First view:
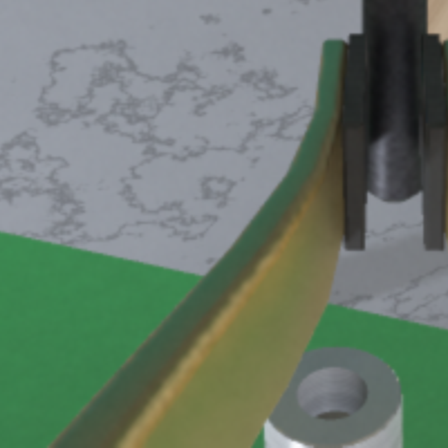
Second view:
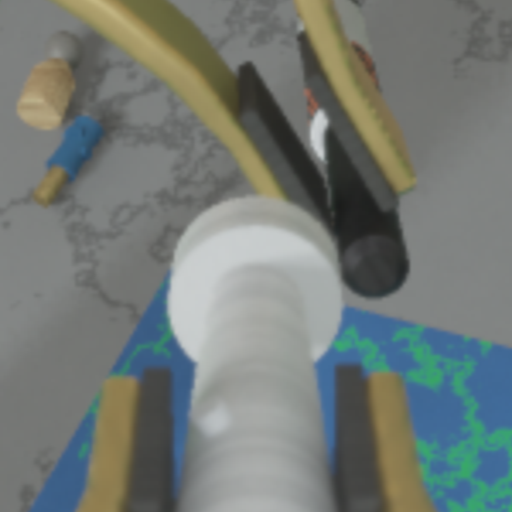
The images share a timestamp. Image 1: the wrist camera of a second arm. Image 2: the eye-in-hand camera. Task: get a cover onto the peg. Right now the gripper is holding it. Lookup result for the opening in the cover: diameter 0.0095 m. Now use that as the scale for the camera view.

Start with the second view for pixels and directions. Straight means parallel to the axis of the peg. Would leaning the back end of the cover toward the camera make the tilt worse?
Yes
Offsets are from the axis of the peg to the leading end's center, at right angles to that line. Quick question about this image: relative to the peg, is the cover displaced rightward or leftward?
It's displaced leftward.
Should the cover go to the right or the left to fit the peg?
It should go to the right.
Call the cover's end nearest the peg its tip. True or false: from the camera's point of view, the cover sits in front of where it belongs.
True
